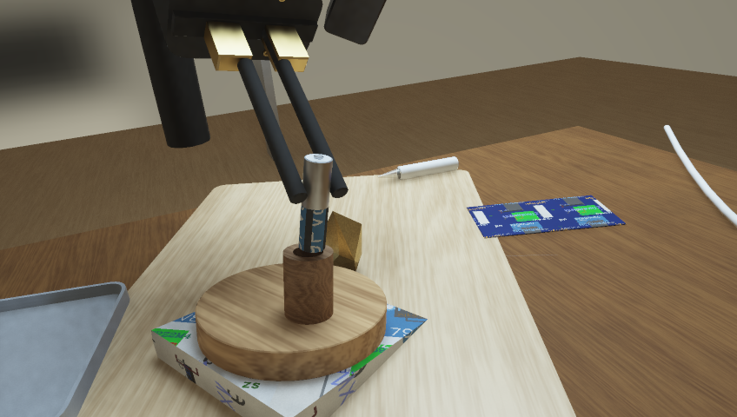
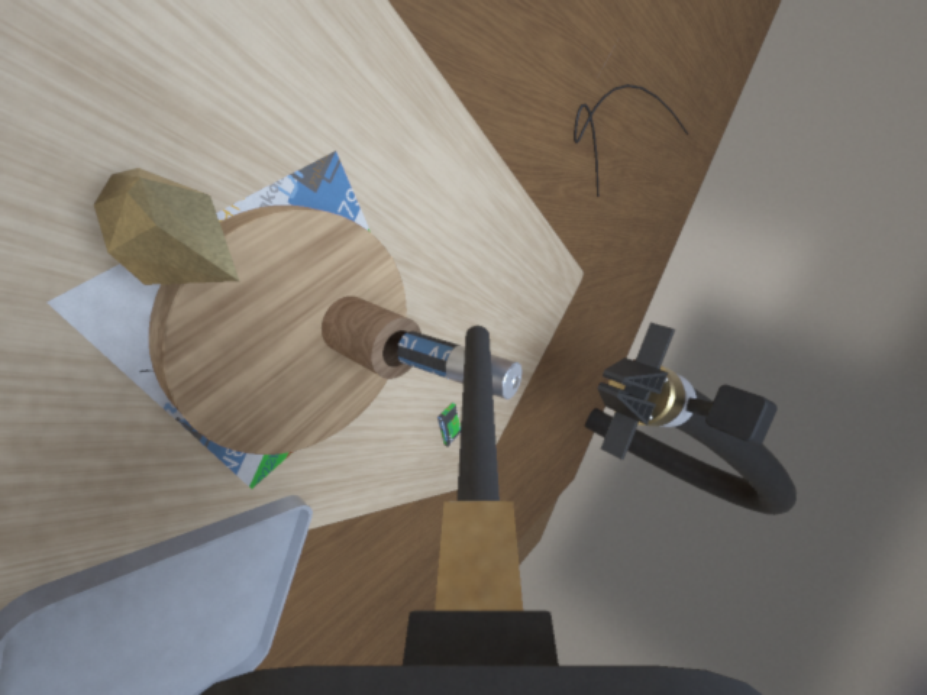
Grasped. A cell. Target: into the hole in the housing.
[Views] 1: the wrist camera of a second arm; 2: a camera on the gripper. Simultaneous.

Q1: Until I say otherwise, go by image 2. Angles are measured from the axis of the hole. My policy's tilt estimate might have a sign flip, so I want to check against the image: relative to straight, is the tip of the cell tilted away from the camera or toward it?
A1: The tip is tilted toward the camera.

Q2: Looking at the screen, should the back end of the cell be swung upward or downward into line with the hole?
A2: downward

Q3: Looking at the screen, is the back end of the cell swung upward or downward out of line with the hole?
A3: upward

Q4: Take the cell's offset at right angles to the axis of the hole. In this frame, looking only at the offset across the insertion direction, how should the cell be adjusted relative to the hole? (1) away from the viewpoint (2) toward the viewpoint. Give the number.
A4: 2

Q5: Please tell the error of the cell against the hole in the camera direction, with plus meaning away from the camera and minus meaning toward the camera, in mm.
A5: +2 mm

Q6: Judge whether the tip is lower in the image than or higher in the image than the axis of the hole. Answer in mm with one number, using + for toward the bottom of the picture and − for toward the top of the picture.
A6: -2
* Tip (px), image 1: [311, 246]
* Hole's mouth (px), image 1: [308, 251]
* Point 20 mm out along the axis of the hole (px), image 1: [307, 216]
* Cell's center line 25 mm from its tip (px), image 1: [315, 204]
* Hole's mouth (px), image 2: [398, 348]
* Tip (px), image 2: [408, 347]
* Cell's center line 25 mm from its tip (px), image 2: [457, 363]
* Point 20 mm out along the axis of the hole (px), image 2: [431, 364]
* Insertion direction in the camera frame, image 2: [-0.75, -0.31, 0.58]
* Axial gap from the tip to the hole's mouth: 3 mm
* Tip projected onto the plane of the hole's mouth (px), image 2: [403, 344]
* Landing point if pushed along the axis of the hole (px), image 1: [311, 252]
